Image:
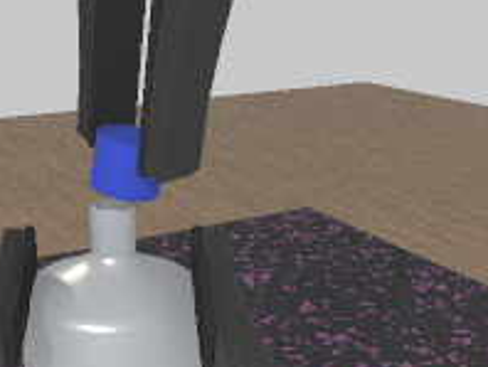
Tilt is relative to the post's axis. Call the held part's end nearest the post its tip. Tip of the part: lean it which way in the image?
Right
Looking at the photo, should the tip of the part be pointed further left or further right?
It should be pointed further right.
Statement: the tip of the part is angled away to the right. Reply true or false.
false
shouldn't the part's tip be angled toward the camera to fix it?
yes
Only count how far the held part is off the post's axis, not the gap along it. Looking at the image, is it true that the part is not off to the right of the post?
No
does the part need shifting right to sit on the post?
no
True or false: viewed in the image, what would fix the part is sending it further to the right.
False
